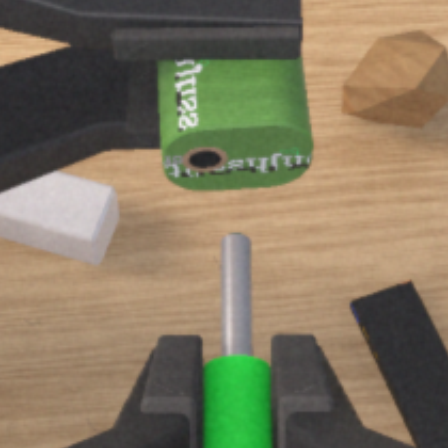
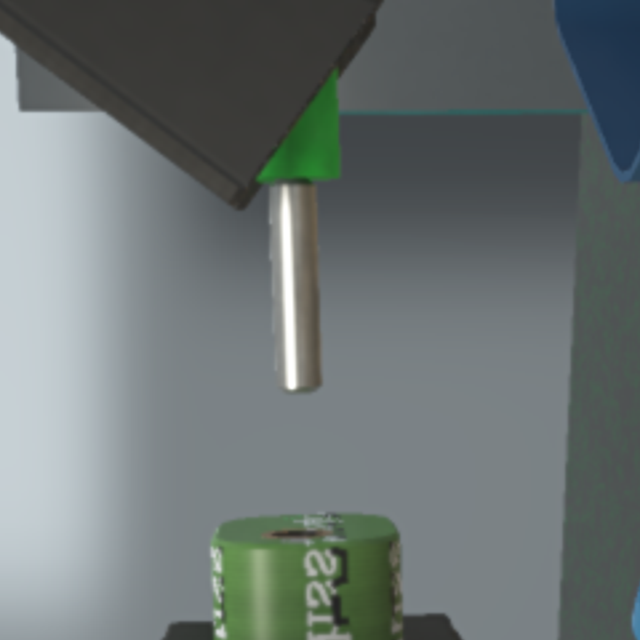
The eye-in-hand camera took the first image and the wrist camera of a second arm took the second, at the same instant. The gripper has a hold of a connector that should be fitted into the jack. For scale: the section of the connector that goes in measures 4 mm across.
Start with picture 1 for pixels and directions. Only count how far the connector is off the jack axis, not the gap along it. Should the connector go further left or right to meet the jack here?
left

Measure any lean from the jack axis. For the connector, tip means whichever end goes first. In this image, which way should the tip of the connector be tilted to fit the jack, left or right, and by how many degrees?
Left, 4 degrees

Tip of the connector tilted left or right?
Right

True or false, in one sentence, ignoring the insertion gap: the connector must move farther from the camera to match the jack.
False, it must not move farther from the camera.

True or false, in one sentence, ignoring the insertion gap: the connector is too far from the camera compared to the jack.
True, it is too far from the camera.

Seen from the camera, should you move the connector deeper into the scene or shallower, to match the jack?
Shallower
